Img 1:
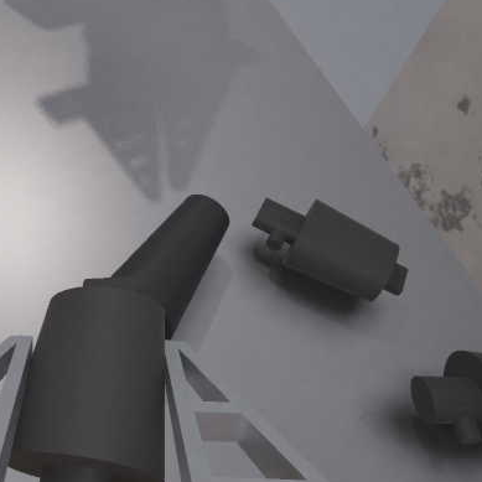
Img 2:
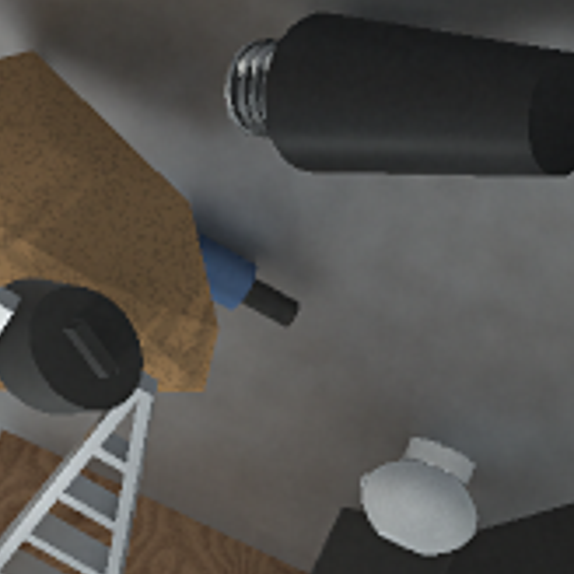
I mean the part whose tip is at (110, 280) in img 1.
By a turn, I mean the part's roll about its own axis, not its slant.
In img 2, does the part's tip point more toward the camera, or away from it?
Toward
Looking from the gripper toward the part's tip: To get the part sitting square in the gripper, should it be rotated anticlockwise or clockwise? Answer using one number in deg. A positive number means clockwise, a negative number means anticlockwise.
22
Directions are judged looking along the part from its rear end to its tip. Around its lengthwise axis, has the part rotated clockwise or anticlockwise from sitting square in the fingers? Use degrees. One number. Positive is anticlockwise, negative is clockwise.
22
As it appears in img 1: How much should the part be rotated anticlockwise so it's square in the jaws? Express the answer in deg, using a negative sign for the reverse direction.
-22
